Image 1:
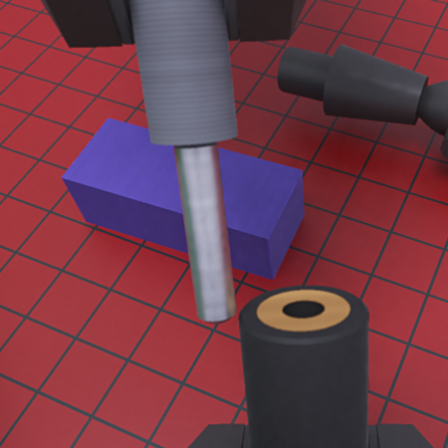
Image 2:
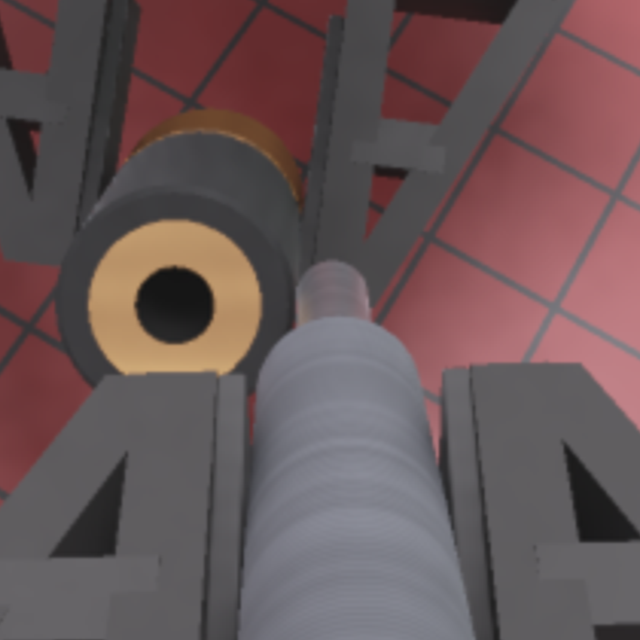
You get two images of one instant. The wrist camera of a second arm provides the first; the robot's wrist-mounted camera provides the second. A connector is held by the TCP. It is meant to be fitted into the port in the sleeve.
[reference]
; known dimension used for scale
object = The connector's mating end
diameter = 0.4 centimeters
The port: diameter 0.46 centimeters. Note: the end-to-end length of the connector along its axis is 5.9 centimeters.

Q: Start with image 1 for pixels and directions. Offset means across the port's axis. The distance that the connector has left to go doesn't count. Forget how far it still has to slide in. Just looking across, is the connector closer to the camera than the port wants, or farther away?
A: closer
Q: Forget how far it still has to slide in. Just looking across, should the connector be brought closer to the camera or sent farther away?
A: farther away
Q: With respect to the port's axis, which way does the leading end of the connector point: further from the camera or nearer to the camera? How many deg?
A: 1 degree nearer
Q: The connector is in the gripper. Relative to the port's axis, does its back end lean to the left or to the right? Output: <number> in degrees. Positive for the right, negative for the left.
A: -1
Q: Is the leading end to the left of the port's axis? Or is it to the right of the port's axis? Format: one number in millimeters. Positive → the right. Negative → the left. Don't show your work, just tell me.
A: -8.9
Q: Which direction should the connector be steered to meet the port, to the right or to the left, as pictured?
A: It should be steered to the right.
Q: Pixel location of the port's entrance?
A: (303, 309)
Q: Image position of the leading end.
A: (217, 318)
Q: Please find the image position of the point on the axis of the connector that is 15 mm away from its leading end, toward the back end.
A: (199, 171)
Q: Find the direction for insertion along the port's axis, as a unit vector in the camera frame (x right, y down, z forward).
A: [0.03, 0.92, 0.40]
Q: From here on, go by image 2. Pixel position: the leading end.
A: (331, 292)
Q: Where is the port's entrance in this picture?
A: (174, 305)
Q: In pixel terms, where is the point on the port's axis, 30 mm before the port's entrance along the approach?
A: (108, 498)
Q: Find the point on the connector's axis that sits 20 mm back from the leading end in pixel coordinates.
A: (339, 412)
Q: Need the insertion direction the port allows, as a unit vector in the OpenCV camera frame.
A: [-0.02, -0.07, 1.00]
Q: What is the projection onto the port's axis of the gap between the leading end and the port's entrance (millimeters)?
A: 0.2
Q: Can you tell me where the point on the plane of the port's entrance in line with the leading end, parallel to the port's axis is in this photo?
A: (331, 291)
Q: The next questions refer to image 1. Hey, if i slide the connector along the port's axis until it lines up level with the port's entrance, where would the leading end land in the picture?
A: (217, 319)
